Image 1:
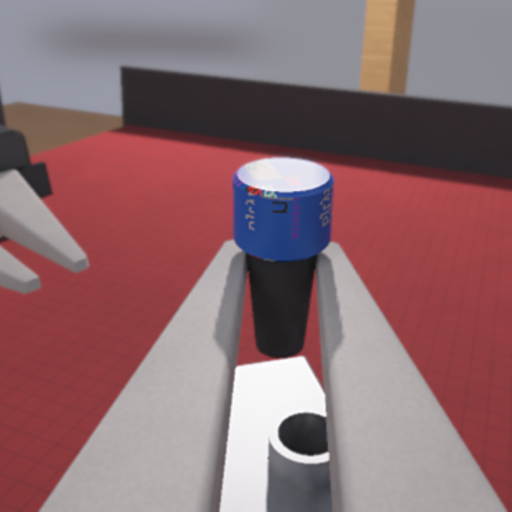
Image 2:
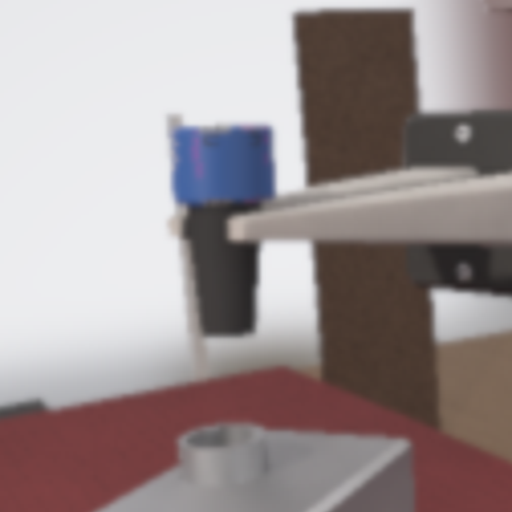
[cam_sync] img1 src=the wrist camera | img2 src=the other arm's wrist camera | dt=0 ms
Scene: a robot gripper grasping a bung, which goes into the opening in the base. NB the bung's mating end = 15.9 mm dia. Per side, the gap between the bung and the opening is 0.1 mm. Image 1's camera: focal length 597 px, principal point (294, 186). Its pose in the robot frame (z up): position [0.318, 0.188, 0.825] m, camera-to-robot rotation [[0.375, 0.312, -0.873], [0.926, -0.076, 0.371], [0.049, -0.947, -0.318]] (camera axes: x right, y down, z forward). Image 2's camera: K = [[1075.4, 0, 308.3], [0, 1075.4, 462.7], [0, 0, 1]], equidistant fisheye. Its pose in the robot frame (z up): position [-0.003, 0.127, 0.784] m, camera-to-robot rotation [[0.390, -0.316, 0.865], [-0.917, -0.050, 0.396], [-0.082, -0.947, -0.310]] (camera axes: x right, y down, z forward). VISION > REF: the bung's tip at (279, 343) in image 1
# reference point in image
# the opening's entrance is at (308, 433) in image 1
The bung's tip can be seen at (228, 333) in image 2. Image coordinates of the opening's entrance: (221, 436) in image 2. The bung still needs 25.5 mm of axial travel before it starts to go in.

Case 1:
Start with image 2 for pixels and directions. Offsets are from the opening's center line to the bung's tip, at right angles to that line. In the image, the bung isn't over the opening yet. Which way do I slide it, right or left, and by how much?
Left, 4.0 mm
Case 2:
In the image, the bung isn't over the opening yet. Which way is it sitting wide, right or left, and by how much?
Right, 4.0 mm
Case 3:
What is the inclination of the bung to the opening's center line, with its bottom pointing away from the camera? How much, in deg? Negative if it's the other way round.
-1.2
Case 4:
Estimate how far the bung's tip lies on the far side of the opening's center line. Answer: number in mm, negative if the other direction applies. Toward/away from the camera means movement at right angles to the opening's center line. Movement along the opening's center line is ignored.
-7.6
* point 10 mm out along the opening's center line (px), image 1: (310, 400)
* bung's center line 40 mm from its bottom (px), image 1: (283, 194)
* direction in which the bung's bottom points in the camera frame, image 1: [-0.03, 0.93, 0.38]
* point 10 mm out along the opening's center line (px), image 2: (217, 395)
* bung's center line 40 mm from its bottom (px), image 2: (222, 148)
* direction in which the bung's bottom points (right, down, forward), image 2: [0.02, 0.96, 0.28]
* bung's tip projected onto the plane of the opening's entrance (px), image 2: (240, 444)
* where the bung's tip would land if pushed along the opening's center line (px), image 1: (275, 427)
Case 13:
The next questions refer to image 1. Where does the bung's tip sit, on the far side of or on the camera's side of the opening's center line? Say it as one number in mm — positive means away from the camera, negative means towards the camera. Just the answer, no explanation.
1.4
